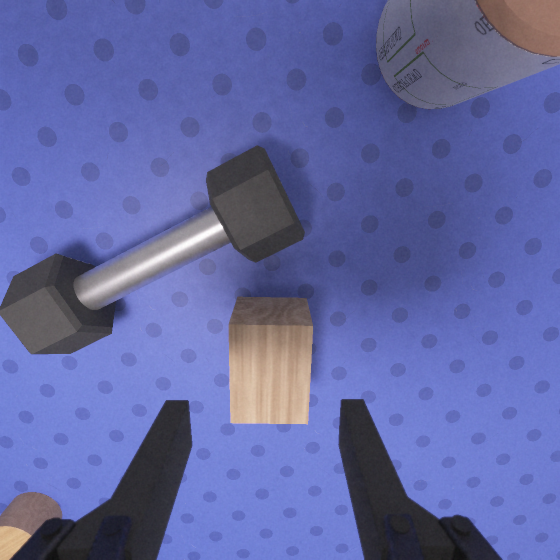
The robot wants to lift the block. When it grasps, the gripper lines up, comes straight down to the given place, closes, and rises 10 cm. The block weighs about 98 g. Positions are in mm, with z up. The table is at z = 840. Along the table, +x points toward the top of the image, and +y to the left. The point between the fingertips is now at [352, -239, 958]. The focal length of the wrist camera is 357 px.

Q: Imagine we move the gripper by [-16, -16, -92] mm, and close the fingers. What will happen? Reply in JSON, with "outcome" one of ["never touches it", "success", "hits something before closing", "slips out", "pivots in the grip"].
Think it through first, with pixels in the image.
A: Open fingertips: [248, 351] and [339, 350]
Their height above the table: 26 mm
Way in: a finger hits the block at [232, 385].
Answer: {"outcome": "hits something before closing"}
